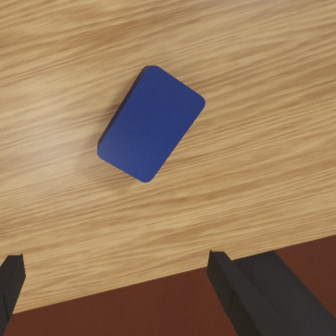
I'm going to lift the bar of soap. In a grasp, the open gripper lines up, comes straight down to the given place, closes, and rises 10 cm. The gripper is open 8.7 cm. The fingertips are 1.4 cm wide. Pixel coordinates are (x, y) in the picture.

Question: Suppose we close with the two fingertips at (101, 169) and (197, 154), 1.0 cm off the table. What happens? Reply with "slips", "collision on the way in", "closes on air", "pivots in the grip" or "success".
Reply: slips
